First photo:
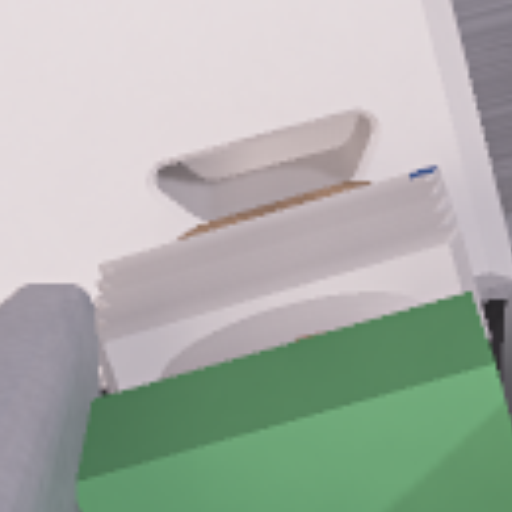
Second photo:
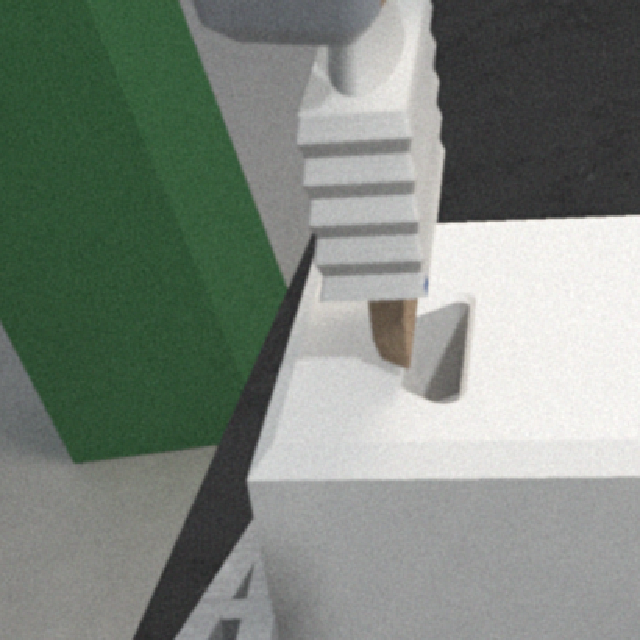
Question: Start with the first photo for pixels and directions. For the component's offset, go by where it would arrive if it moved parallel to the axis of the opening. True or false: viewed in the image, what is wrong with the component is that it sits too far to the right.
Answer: True

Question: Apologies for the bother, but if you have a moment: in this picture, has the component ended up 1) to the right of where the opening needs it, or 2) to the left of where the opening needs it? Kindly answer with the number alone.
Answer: 1

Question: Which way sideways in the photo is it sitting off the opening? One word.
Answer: right

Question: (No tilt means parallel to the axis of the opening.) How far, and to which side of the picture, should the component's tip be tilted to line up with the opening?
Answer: 1.7° to the right

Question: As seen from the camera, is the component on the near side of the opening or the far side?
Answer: far

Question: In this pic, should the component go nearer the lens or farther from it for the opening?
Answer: Nearer
